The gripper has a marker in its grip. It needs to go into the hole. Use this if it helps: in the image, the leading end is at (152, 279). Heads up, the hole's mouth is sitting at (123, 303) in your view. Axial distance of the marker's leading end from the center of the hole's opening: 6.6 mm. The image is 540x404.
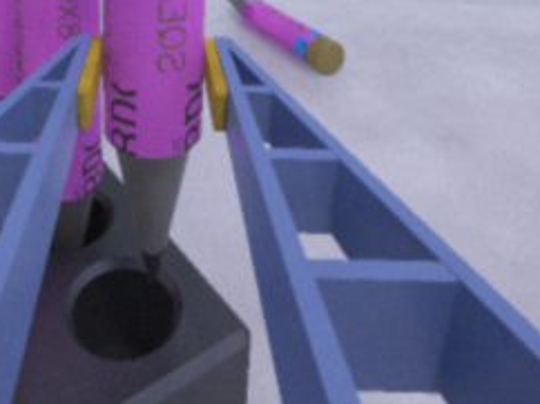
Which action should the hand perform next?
Shift the marker 0.56 cm left and 0.11 cm away from the camera. Then guide it straight in.

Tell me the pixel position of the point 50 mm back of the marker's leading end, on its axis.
(153, 29)

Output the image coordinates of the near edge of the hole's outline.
(121, 352)

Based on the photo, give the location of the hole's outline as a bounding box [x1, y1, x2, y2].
[71, 262, 174, 352]

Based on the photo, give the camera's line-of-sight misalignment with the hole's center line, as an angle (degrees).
44 deg

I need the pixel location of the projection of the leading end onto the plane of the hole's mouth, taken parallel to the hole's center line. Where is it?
(152, 308)
